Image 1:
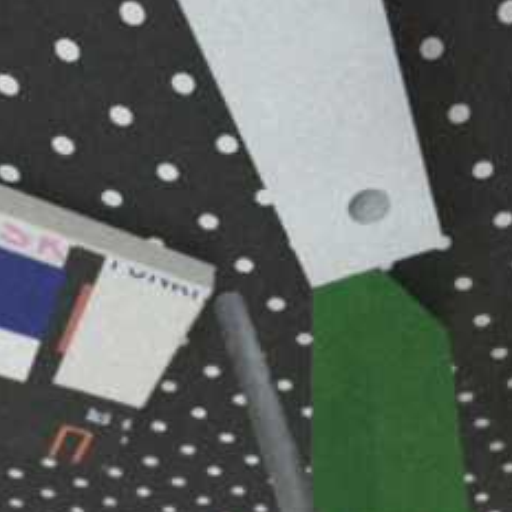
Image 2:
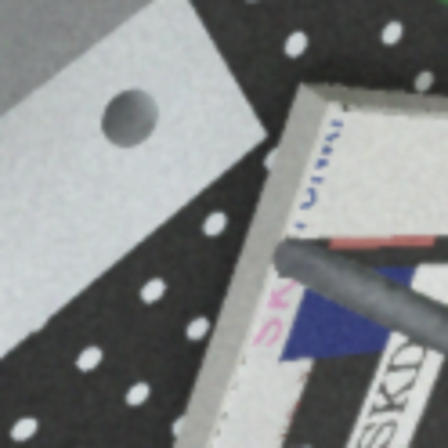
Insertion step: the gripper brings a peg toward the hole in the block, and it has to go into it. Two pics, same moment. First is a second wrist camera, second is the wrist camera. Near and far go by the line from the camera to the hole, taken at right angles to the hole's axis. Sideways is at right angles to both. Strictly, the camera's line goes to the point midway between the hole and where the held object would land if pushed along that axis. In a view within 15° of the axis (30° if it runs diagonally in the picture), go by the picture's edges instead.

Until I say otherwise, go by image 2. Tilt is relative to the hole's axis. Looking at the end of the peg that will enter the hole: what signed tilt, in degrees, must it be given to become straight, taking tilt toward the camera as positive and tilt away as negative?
8°
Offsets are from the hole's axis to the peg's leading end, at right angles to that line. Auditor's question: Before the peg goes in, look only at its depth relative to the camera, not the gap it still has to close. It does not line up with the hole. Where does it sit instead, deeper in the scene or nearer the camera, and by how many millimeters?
Deeper in the scene, 27 mm
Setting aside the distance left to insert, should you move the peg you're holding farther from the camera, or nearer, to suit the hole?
Nearer
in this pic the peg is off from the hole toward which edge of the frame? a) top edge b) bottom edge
b
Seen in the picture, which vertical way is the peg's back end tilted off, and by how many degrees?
Up, 7°
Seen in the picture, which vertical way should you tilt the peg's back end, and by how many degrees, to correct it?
Down, 7°
